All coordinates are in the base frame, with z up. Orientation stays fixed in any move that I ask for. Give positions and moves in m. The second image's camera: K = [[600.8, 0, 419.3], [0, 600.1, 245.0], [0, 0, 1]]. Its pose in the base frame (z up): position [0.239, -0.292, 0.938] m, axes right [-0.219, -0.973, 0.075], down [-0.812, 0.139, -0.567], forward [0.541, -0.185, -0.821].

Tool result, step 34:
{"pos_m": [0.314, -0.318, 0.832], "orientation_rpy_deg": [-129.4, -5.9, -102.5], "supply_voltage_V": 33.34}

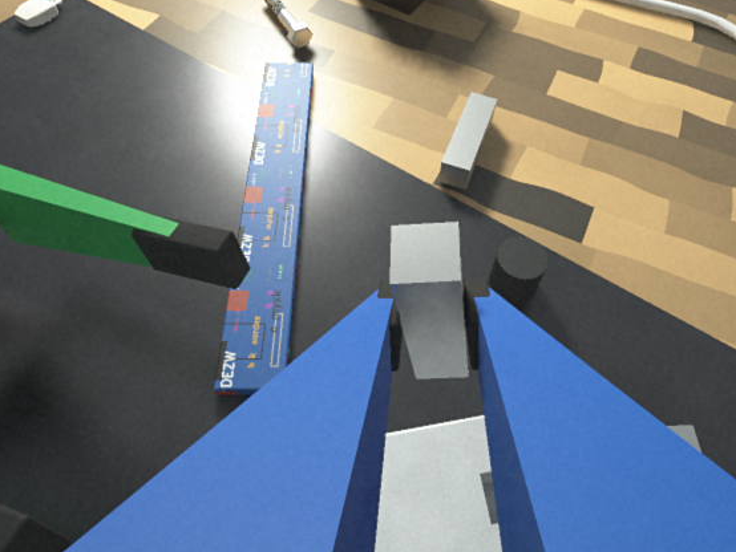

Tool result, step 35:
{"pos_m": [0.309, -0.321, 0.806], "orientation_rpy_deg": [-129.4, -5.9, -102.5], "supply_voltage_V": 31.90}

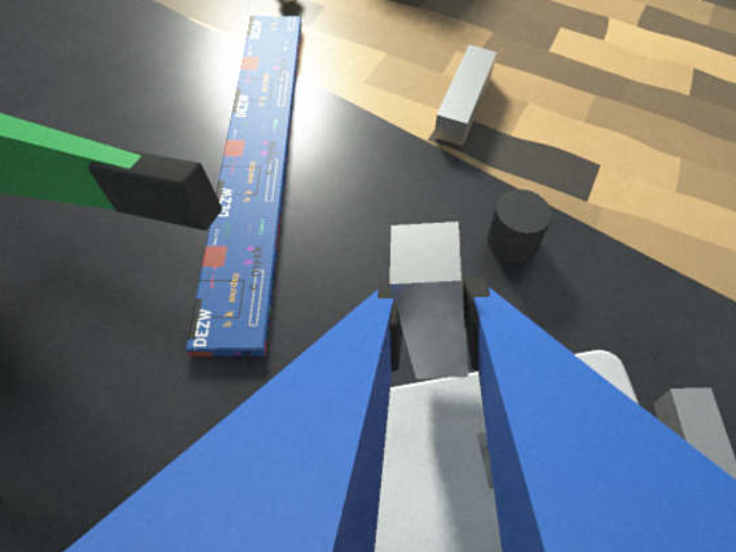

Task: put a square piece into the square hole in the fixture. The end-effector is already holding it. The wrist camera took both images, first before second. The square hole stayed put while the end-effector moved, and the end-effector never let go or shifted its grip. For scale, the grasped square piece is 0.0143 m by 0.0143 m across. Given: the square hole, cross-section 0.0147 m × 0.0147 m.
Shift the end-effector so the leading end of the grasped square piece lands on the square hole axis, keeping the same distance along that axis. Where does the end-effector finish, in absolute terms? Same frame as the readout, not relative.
[0.280, -0.333, 0.807]

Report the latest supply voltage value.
31.90 V
